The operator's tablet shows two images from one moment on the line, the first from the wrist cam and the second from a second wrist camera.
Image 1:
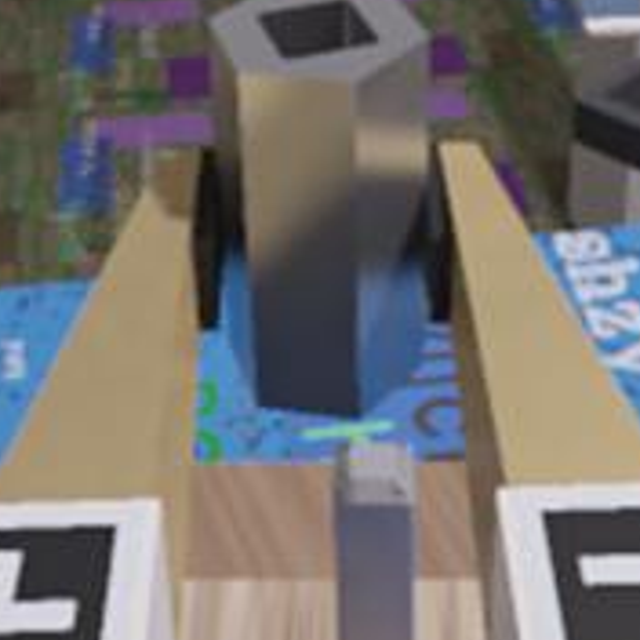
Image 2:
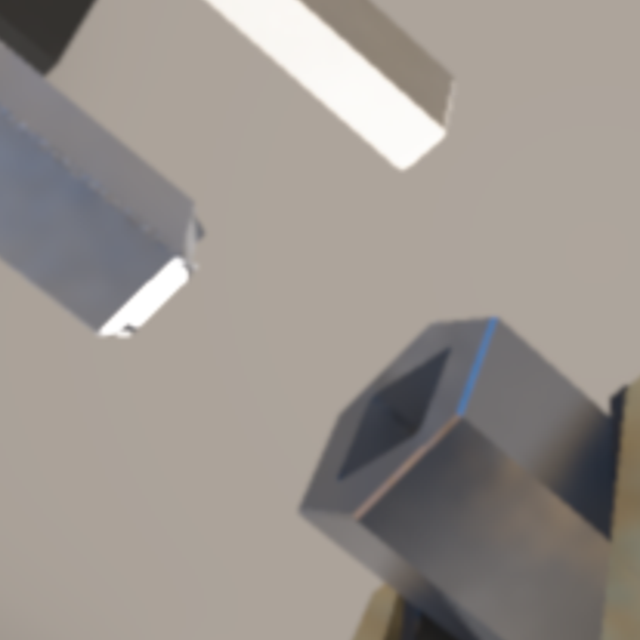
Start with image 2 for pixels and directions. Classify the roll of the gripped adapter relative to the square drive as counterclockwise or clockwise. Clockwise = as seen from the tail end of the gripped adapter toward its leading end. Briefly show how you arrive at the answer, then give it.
Across its leading end, its midline runs from [316, 461] to [477, 362]
Matched to the square drive, that would run from [308, 489] to [482, 335]
So it's rolled about 21° counterclockwise
Answer: counterclockwise
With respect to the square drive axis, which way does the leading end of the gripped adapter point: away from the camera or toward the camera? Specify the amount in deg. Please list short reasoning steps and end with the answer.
Leading end at [394, 413]
20 mm back along its center line: [575, 565]
If it were straight, that would be at [577, 561]
The difference has a component of 1.3 px toward the camera
At about 5.74 px/mm, that's 1.3 / 5.74 = 0.2 mm
Its tail end leans asin(0.2 / 20) = 1° that way, so its leading end points away from the camera
Answer: away, 1°
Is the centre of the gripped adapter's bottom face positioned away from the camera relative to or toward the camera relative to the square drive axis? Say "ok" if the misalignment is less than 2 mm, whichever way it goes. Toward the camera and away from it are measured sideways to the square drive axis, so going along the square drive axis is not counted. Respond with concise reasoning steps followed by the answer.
Image 2: leading end at [394, 413], square drive at [167, 283]
Image 1: leading end at [325, 355], square drive at [373, 460]
Let g be the gap along the axis, d the offset away from image 2's camera, and s the offset downward in image 2
s ≈ -3.0 mm
In image 2 it looks 19.3 mm out along the axis: 0.98 g - 0.22 d = 19.3
In image 1 it looks 10.9 mm out along the axis: 0.72 g + 0.63 d - 0.3 s = 10.9
Solving: g = 18.5 mm, d = -5.3 mm
Answer: toward
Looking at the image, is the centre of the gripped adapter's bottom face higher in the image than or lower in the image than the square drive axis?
higher
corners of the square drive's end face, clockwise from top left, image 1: [340, 436], [406, 436], [406, 484], [339, 484]
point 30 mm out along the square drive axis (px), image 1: [368, 250]
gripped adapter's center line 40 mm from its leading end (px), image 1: [317, 36]
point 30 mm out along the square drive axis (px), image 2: [456, 512]
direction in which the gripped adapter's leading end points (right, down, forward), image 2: [-0.68, -0.64, -0.35]
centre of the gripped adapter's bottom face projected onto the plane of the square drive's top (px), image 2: [206, 261]
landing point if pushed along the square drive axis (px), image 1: [330, 482]
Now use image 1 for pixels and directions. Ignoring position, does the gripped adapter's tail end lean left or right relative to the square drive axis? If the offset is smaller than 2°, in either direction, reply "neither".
neither
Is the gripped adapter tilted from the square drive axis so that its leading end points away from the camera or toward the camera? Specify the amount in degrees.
away, 1°
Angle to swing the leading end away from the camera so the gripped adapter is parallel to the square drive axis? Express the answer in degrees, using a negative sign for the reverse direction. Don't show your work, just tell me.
-1
